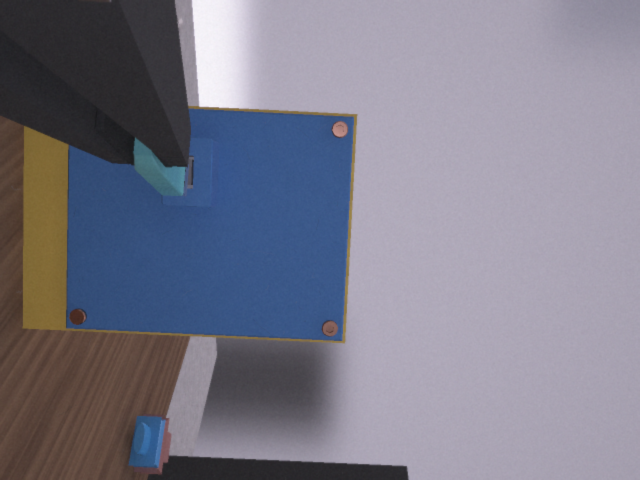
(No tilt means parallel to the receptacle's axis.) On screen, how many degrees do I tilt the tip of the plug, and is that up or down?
14°, up
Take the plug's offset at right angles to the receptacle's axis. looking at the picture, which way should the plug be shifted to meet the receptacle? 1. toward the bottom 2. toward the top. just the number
2
